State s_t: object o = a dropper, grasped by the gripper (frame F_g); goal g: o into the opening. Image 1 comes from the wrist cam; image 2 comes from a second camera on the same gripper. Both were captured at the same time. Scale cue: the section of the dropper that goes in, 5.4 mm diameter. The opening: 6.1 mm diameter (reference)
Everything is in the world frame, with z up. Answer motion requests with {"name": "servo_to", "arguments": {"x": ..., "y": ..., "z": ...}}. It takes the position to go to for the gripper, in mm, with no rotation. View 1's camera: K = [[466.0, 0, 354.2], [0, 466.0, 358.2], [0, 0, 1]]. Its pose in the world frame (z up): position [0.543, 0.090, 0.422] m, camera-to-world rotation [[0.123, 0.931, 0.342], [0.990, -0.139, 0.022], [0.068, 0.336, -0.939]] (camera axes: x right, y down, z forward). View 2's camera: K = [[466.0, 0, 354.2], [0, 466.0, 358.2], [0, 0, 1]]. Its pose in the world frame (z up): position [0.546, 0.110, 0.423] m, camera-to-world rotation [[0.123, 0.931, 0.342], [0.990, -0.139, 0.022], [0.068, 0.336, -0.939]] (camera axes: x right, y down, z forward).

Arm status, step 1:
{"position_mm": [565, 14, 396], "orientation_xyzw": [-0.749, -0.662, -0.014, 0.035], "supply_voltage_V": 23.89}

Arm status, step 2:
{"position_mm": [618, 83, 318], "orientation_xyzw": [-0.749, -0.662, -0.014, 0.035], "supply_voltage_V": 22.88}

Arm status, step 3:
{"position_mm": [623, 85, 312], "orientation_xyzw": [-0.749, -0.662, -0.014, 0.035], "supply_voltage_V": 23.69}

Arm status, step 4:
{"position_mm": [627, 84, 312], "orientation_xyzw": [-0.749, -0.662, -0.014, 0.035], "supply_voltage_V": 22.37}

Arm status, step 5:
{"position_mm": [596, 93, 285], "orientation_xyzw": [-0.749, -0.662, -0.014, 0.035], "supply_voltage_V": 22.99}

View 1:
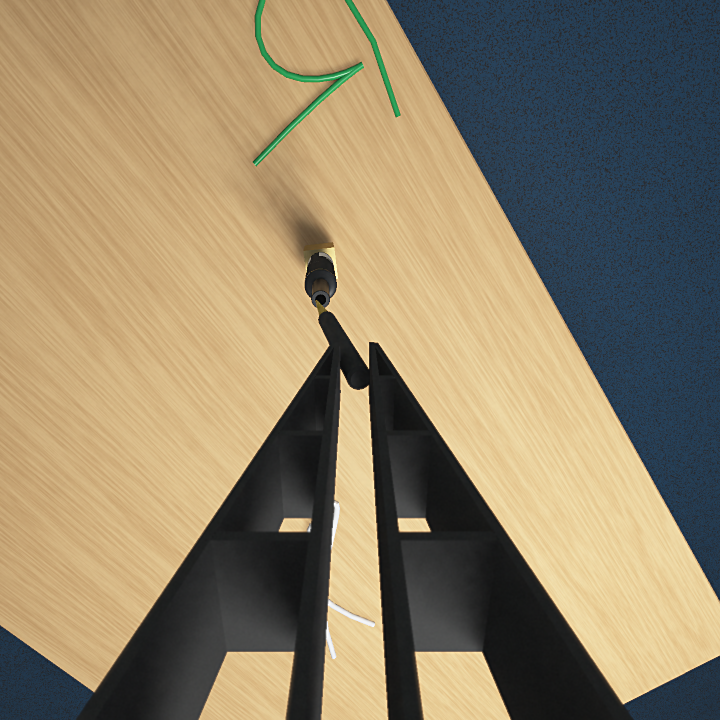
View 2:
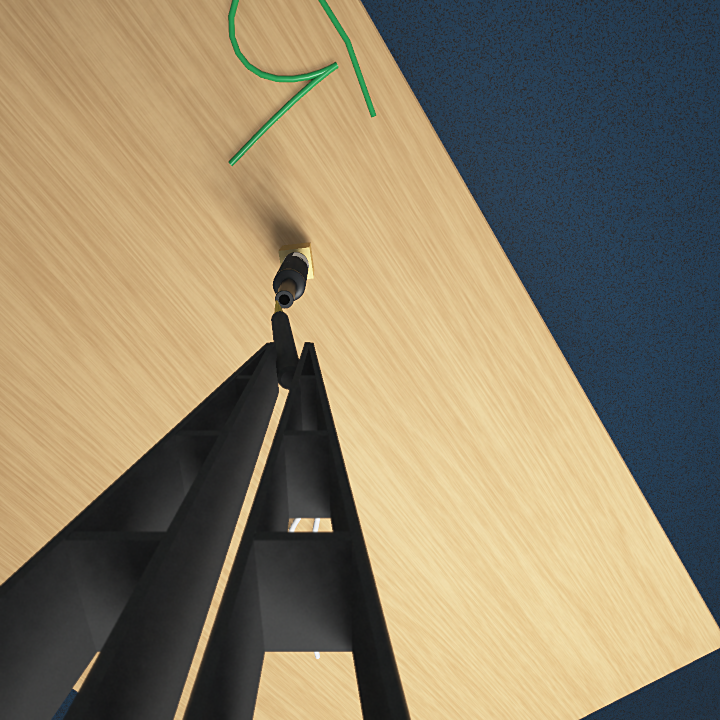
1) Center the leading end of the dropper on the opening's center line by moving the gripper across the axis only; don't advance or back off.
{"name": "servo_to", "arguments": {"x": 600, "y": 94, "z": 285}}
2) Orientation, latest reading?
[-0.749, -0.662, -0.014, 0.035]
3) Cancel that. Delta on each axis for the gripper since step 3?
[-27, 8, -27]
